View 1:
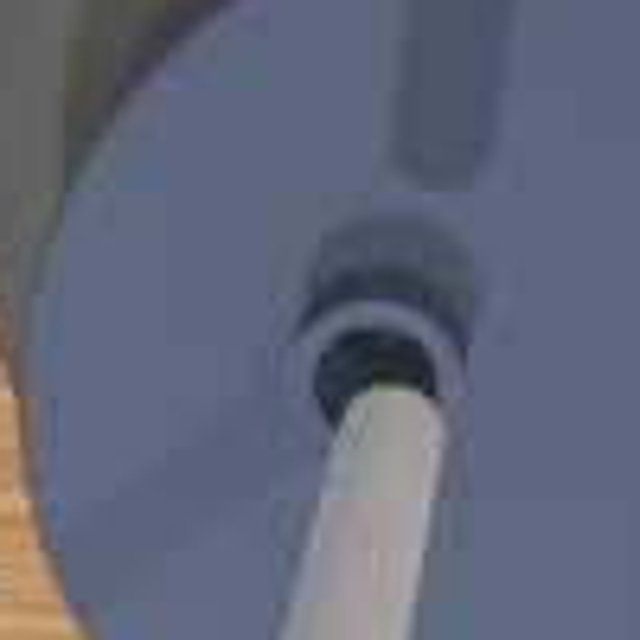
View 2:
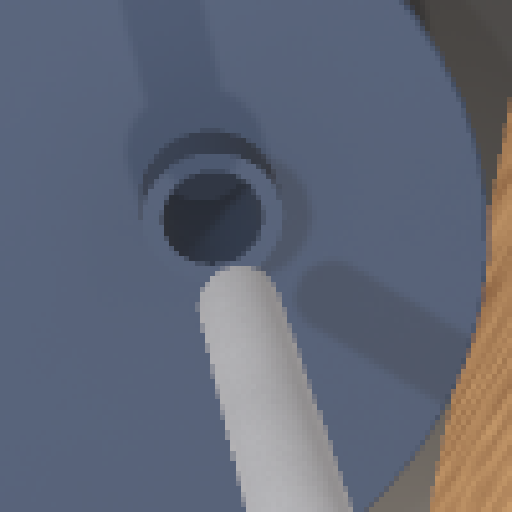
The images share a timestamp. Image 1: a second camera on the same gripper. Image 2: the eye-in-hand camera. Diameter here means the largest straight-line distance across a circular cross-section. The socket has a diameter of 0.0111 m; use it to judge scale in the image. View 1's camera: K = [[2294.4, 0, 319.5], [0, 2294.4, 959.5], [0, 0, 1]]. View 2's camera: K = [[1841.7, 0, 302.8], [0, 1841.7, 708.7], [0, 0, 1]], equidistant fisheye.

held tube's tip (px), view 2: (238, 304)
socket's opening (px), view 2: (212, 218)
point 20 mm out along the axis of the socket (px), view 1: (358, 494)
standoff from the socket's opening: 15.9 mm
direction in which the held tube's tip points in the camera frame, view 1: [0.12, -0.61, 0.79]
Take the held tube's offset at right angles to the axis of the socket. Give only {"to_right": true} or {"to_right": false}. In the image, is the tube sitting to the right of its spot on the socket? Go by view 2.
{"to_right": true}
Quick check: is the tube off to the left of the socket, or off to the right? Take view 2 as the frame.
It's off to the right.
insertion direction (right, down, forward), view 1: [0.09, -0.63, 0.77]
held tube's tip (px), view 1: (392, 434)
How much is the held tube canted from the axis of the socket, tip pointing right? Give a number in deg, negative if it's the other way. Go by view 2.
-3
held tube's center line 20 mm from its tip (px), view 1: (366, 549)
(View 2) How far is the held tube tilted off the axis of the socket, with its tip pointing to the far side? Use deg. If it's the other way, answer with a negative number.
1
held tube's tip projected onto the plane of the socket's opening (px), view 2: (229, 248)
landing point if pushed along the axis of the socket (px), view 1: (403, 350)
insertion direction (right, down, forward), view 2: [-0.10, -0.58, 0.81]
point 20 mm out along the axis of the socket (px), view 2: (223, 287)
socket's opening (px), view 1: (375, 385)
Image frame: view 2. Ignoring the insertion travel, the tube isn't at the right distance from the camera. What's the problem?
It's too far from the camera.
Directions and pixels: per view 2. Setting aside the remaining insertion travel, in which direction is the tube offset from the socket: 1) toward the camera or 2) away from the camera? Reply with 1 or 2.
2
